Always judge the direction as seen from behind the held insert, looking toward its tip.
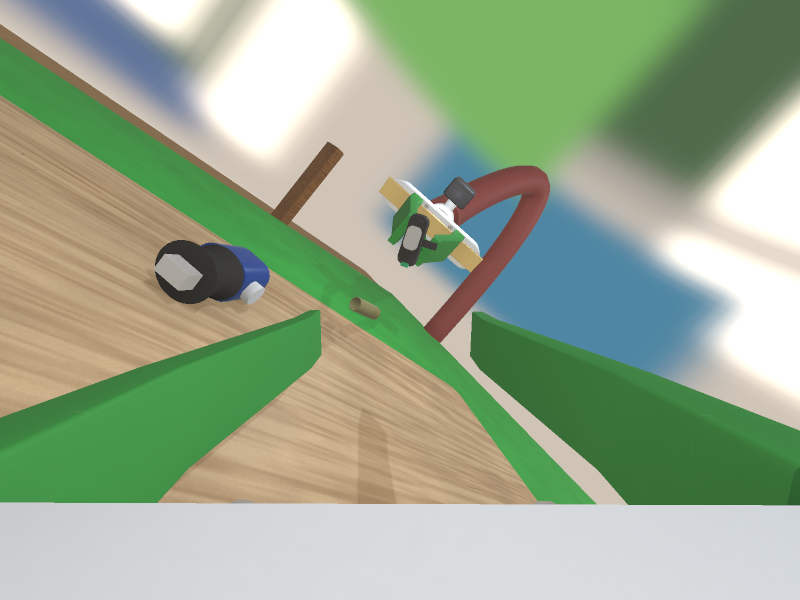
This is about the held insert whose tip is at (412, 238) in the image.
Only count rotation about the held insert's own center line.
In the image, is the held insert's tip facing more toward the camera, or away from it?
toward
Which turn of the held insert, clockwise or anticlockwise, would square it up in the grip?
anticlockwise
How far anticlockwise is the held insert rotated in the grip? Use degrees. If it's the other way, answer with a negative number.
-22.2
